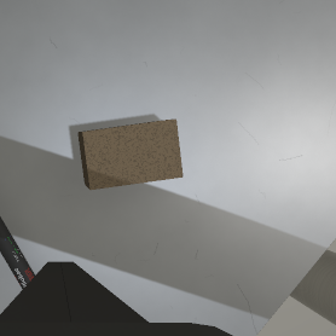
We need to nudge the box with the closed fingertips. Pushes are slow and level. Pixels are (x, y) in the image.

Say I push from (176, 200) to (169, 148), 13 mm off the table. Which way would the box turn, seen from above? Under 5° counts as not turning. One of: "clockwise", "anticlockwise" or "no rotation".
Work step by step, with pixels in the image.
In the image, it goes mostly up.
The center of mass is at (127, 153).
The push's line passes right of the center of mass.
Pushing up, right of the center of mass, turns it counterclockwise.
Answer: anticlockwise
